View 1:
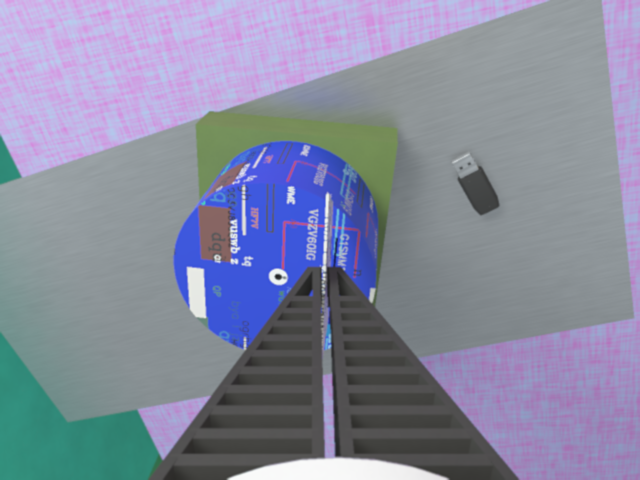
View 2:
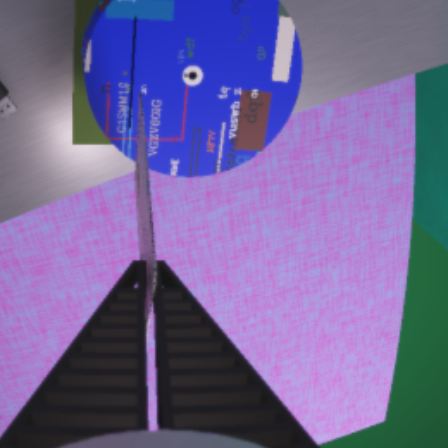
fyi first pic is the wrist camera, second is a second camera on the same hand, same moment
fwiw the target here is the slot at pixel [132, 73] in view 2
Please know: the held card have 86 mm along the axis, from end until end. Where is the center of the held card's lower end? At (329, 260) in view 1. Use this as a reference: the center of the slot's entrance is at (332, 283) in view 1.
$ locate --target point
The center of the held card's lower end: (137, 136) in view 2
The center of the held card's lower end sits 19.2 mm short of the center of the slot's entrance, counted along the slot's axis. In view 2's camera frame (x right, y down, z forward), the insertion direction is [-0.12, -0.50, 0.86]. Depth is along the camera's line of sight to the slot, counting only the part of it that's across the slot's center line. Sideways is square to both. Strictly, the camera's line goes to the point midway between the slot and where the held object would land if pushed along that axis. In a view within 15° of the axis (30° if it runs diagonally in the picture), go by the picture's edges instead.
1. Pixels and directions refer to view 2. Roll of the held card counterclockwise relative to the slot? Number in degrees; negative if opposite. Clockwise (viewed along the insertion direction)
+3
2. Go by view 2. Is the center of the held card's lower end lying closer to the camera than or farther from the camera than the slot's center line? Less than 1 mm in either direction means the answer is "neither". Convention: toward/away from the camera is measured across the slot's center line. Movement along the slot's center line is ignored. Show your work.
View 2: tip at (137, 136), slot at (132, 73)
View 1: tip at (329, 260), slot at (332, 283)
Let g be the gap along the axis, d the offset away from view 2's camera, and s the offset to the right in view 2
s ≈ -10.2 mm
In view 2 it looks 25.9 mm out along the axis: 0.22 g + 0.97 d + 0.09 s = 25.9
In view 1 it looks -10.4 mm out along the axis: 0.55 g - 0.72 d + 0.43 s = -10.4
Solving: g = 19.5 mm, d = 23.2 mm
Final answer: farther
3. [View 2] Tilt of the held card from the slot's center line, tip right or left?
right
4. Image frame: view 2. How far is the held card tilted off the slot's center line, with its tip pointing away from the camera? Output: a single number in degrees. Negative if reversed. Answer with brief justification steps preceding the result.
Tip at (137, 136)
50 mm back along its center line: (144, 228)
If it were straight, that would be at (154, 180)
The difference has a component of 46.1 px farther from the camera
At about 2.38 px/mm, that's 46.1 / 2.38 = 19.4 mm
Its rear end leans asin(19.4 / 50) = 23° that way, so its tip points closer to the camera
Final answer: -23
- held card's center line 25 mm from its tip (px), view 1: (328, 264)
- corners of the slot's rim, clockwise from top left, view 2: (134, 18), (136, 18), (130, 125), (128, 125)
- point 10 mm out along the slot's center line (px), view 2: (134, 77)
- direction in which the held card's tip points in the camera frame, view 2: [-0.05, -0.83, 0.55]
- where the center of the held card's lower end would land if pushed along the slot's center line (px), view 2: (132, 124)
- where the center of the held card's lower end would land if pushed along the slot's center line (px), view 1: (333, 240)
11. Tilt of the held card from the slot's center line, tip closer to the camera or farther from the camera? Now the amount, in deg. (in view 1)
27° farther
